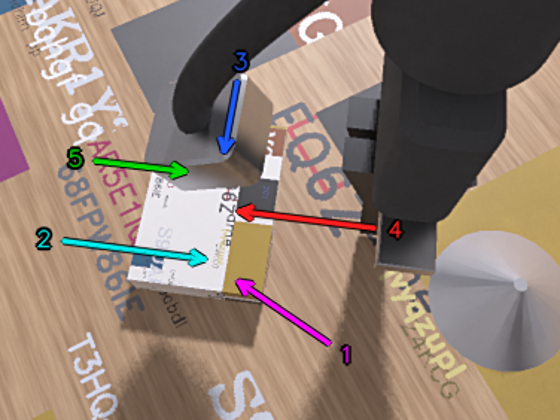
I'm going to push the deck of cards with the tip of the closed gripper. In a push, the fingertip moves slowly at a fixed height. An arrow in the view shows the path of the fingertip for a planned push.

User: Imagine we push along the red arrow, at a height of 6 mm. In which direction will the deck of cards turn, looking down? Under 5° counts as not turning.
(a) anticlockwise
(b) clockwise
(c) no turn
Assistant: c
